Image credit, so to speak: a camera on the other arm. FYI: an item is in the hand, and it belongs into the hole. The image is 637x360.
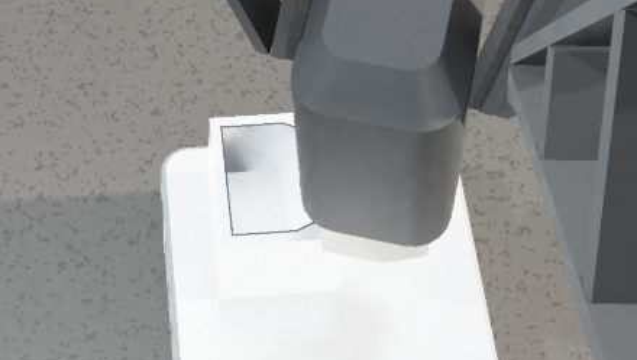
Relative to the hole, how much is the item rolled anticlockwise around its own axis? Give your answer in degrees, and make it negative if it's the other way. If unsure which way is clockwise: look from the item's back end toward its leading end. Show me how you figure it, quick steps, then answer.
Across its leading end, its midline runs from x=334, y=198 to x=435, y=218
Matched to the hole, that would run from x=333, y=214 to x=435, y=202
So it's rolled about 20° clockwise
So: -20
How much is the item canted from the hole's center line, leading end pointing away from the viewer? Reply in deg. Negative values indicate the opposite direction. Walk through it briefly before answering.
If it were straight, the item would be seen about 27° from end-on
It's seen about 25° from end-on
Its back end leans 27 - 25 = 2° toward the viewer, so its leading end points away from the viewer
So: 2
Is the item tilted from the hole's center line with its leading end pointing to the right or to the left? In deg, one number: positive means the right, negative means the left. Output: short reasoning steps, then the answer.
Leading end at x=384, y=208
50 mm back along its center line: x=389, y=13
If it were straight, that would be at x=441, y=7
The difference has a component of 49.8 px to the left
At about 9.36 px/mm, that's 49.8 / 9.36 = 5.3 mm
Its back end leans asin(5.3 / 50) = 6° that way, so its leading end points to the right
So: 6
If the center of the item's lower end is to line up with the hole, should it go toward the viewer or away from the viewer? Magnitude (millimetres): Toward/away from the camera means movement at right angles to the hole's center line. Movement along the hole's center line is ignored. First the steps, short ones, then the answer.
Leading end at x=384, y=208, hole at x=279, y=176
Gap along the axis ≈ 4.7 mm
Pushed straight in, it lands at x=380, y=223
Its miss has a component of 24.4 px toward the viewer
Scale that way ≈ 6.26 px/mm
Offset = 24.4 / 6.26 = 3.9 mm
So: Away, 3.9 mm
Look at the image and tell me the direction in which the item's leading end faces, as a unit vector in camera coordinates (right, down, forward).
[0.12, 0.52, 0.85]
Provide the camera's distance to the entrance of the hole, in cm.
20.2 cm
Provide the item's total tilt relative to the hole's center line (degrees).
6°
